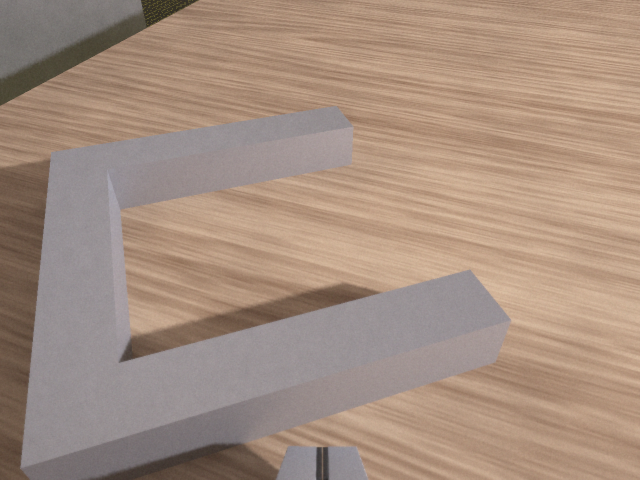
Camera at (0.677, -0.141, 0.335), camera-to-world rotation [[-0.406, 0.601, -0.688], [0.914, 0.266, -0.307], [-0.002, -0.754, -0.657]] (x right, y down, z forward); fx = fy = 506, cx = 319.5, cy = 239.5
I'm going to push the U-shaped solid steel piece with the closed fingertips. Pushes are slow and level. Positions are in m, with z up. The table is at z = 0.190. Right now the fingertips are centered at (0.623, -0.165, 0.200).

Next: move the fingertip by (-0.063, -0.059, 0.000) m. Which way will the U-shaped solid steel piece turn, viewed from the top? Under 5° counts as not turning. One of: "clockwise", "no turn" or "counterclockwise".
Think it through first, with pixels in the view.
The push goes from (322, 479) to (248, 263).
In the view, it goes mostly up.
The center of mass is at (199, 250).
The push's line passes right of the center of mass.
Pushing up, right of the center of mass, turns it counterclockwise.
Answer: counterclockwise
